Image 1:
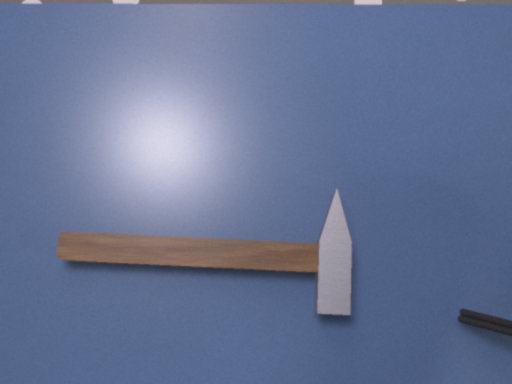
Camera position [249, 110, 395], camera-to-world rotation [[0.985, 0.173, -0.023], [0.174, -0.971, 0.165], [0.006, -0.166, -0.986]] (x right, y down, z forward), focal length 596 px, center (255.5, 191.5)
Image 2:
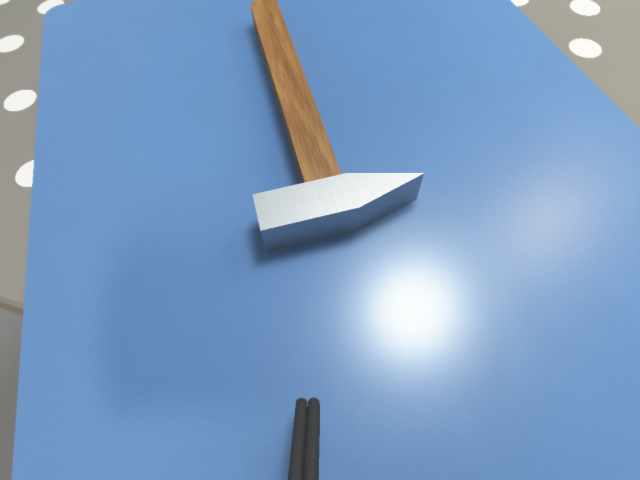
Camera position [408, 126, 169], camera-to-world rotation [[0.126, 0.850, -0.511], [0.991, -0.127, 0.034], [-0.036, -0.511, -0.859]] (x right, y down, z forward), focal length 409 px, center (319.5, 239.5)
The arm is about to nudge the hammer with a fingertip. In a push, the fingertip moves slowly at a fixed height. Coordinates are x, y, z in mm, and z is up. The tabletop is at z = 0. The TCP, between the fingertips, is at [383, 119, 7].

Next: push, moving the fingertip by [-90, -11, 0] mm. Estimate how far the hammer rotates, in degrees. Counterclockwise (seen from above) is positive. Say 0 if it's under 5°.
-23

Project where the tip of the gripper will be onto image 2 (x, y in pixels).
[265, 212]

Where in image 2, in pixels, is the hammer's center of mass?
[320, 190]

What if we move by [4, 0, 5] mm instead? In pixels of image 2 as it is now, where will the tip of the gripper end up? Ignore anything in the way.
[308, 416]

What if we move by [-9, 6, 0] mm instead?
[321, 380]
